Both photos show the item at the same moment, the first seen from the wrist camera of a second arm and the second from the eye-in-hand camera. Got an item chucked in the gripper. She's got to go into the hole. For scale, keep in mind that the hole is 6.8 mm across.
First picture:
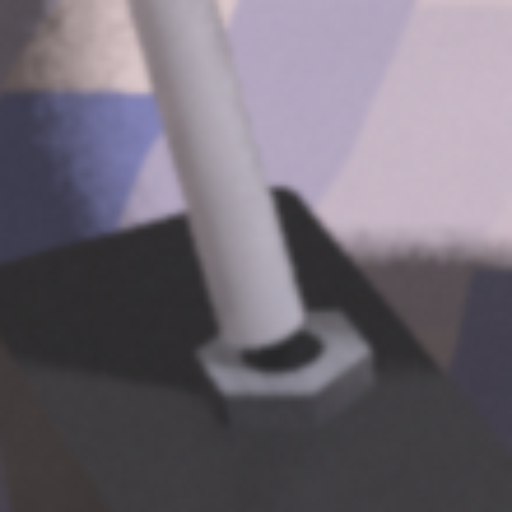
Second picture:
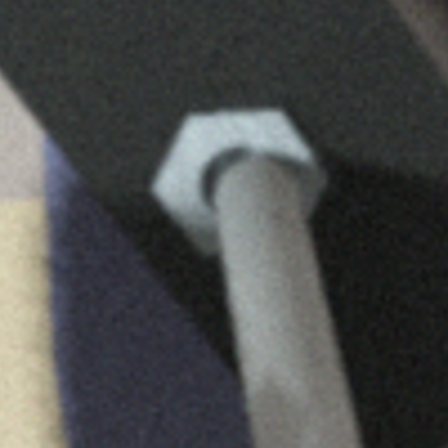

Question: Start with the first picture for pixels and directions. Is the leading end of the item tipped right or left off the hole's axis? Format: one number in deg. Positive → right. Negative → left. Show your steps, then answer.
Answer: Leading end at (262, 323)
20 mm back along its center line: (200, 102)
If it were straight, that would be at (229, 97)
The difference has a component of 29.9 px left
At about 13.15 px/mm, that's 29.9 / 13.15 = 2.3 mm
Its tail end leans asin(2.3 / 20) = 7° that way, so its leading end points right
Answer: 7

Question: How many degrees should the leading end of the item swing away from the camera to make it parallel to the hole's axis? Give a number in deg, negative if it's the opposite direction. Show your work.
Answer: If it were straight, the item would be seen about 60° from end-on
It's seen about 61° from end-on
Its tail end leans 61 - 60 = 1° farther from the camera, so its leading end points closer to the camera
Answer: 1
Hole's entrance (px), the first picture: (282, 351)
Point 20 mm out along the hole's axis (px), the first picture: (250, 127)
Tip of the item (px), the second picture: (256, 196)
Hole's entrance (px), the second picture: (240, 184)
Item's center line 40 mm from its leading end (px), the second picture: (304, 434)
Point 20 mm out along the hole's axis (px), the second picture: (230, 294)
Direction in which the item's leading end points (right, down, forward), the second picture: [-0.15, -0.38, 0.91]
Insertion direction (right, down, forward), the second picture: [-0.04, -0.40, 0.91]
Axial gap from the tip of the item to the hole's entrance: 2.5 mm
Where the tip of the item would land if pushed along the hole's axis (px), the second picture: (257, 183)
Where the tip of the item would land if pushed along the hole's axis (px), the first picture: (266, 351)
